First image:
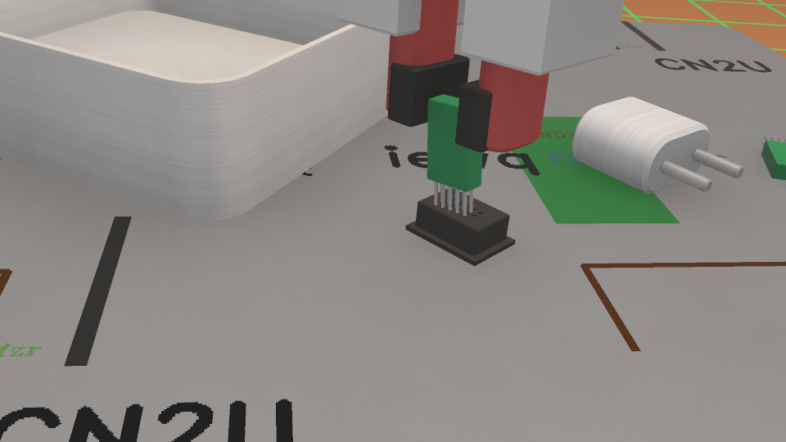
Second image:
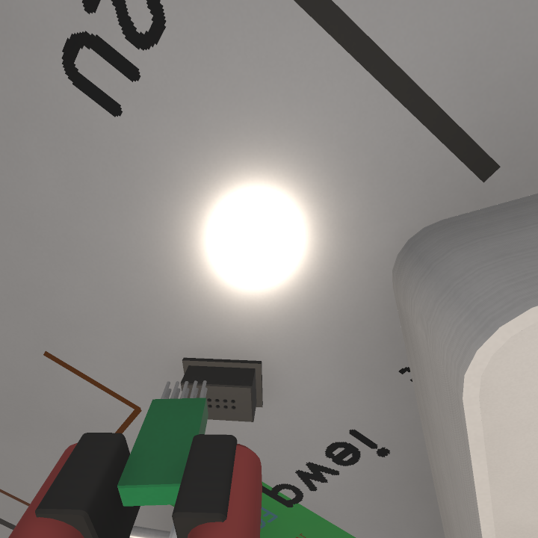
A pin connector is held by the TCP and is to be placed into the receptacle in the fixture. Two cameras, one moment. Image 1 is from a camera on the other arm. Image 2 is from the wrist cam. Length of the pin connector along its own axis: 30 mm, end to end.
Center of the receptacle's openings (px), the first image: [463, 207]
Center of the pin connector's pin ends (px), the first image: [453, 208]
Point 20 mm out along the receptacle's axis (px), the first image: [471, 144]
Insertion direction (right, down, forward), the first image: [-0.07, 0.87, 0.49]
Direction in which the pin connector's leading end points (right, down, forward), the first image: [0.01, 0.91, 0.42]
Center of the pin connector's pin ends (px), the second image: [187, 385]
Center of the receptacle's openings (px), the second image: [217, 403]
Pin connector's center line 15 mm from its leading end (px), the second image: [173, 431]
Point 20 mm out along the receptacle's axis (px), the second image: [199, 463]
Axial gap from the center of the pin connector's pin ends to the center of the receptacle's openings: 6.7 mm
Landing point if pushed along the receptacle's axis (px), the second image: [194, 369]
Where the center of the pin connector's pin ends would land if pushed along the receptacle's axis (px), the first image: [450, 229]
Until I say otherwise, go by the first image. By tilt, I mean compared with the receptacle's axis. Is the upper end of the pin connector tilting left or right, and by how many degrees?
Left, 5 degrees
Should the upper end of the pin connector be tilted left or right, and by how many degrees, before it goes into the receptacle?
Right, 5 degrees
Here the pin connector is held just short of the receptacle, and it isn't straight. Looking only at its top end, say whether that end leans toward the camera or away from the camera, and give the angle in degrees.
Away from the camera, 4°
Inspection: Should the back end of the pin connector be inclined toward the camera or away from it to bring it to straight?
The back end should be inclined 4° toward the camera.
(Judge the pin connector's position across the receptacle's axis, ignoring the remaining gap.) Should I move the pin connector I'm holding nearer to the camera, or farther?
I should move it farther.
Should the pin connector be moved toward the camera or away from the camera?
away from the camera
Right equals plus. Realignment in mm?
2.9 mm
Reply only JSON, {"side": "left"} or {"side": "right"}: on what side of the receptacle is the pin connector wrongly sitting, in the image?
{"side": "left"}
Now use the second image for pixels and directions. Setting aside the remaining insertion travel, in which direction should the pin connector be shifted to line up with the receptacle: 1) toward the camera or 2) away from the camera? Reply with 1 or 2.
2
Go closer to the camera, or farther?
Farther.
